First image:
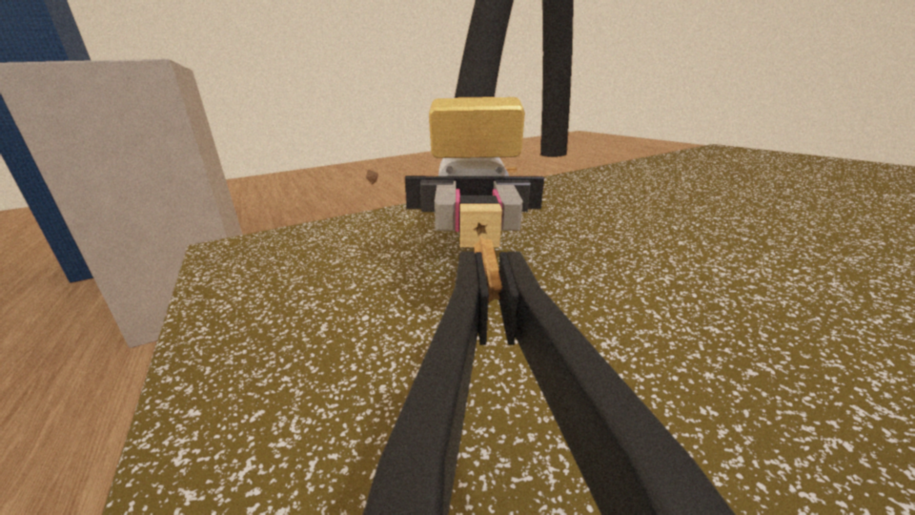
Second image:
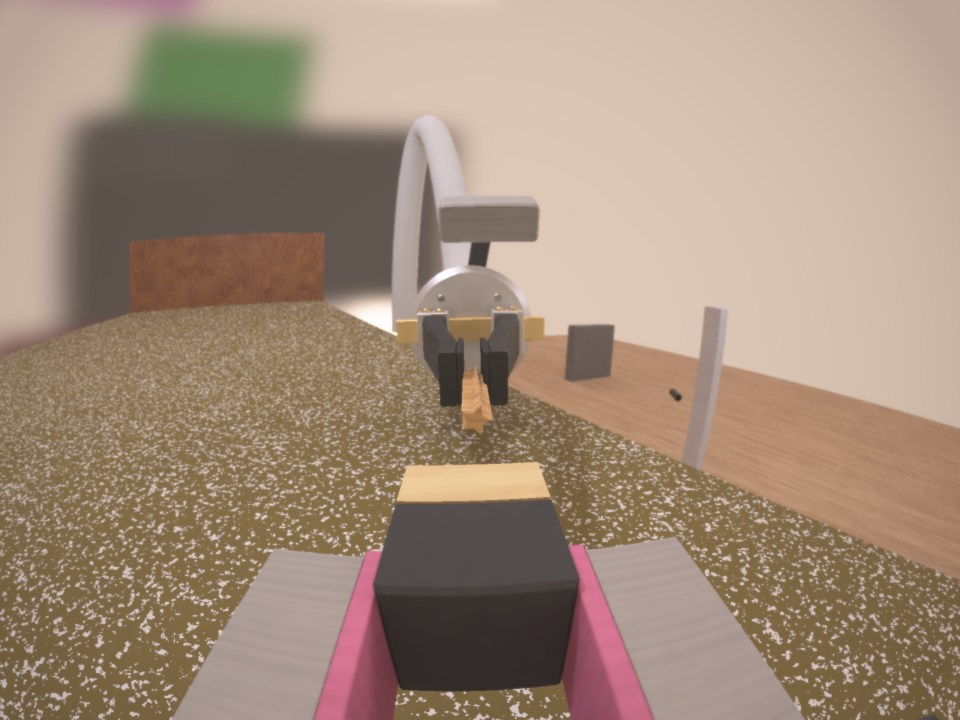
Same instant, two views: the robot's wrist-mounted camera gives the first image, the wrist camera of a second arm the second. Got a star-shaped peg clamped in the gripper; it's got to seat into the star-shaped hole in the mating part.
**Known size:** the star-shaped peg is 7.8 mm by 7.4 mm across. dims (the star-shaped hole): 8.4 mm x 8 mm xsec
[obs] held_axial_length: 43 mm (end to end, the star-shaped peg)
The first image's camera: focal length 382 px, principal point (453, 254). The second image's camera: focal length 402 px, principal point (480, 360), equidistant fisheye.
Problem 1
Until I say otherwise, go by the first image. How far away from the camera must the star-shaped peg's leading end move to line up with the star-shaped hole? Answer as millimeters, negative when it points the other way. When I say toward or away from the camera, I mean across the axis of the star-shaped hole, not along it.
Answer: 6

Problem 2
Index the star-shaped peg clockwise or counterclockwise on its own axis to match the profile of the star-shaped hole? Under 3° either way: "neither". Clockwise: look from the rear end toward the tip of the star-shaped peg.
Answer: neither

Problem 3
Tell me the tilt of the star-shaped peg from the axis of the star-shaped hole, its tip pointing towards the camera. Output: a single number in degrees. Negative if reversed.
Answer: 0

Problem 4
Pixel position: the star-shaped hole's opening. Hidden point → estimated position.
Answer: (480, 229)

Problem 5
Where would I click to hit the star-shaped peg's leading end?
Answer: (483, 243)

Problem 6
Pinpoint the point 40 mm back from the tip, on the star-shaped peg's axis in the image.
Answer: (491, 289)

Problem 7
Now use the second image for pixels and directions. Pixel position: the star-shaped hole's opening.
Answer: (474, 516)

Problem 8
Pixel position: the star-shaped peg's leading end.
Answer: (475, 420)

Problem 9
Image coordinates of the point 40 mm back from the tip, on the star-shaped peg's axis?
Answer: (473, 378)

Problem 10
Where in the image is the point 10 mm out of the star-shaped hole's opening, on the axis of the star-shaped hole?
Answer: (473, 487)

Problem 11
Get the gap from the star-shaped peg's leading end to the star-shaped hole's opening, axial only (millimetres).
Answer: 32 mm

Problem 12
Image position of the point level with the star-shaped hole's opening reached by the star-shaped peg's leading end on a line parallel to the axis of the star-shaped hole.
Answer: (479, 488)

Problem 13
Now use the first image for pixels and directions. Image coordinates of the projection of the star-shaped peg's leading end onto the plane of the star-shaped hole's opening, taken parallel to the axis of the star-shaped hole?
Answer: (478, 219)
